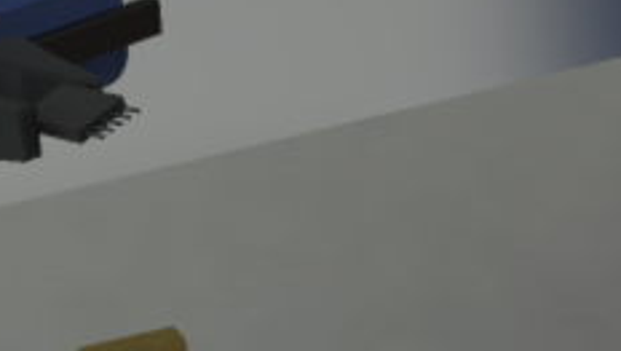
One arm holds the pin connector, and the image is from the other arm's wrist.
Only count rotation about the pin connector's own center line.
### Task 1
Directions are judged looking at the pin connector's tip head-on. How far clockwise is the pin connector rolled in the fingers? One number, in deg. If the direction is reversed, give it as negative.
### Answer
-14
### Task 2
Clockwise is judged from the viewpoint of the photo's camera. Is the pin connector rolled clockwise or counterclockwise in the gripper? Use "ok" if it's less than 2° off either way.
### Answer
Counterclockwise
